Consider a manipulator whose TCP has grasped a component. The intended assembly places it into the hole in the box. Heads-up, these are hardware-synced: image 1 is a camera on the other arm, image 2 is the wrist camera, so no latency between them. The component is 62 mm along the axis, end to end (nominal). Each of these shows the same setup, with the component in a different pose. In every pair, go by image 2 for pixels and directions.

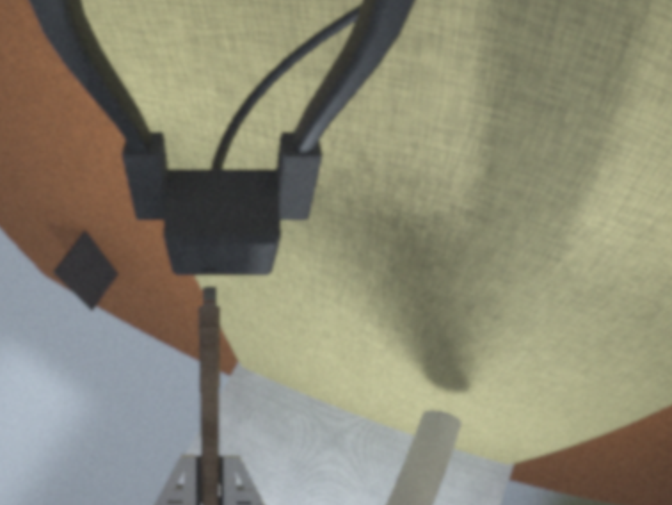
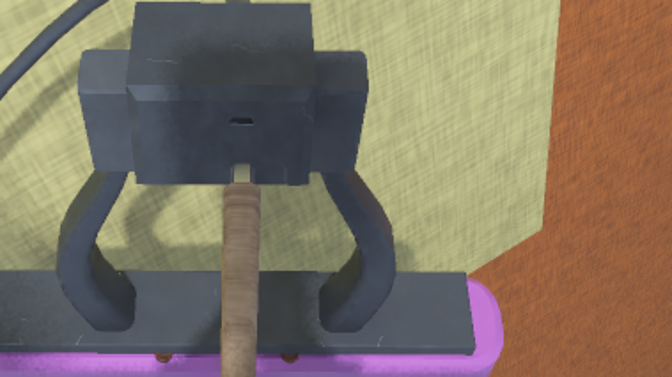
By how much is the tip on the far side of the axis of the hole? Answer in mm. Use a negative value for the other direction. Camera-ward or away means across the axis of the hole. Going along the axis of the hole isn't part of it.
+3.6
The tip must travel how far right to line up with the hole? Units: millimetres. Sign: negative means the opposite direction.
-0.2
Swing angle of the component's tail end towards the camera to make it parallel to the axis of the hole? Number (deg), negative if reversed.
-0.4
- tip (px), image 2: (242, 166)
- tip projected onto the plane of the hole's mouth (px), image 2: (242, 136)

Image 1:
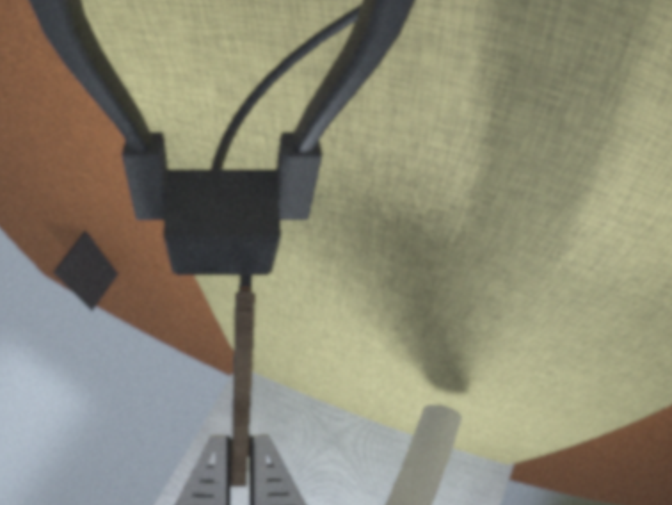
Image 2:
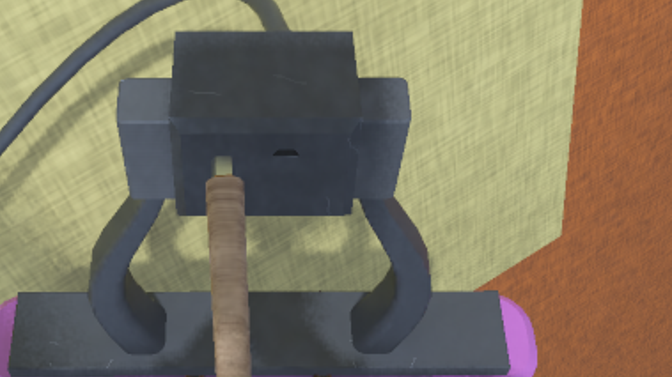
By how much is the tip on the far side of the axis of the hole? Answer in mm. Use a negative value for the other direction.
-0.7
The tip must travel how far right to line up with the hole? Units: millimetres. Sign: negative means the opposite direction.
+10.5
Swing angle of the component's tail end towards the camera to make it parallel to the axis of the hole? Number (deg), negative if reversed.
+2.1
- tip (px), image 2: (223, 158)
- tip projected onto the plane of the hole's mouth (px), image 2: (223, 151)
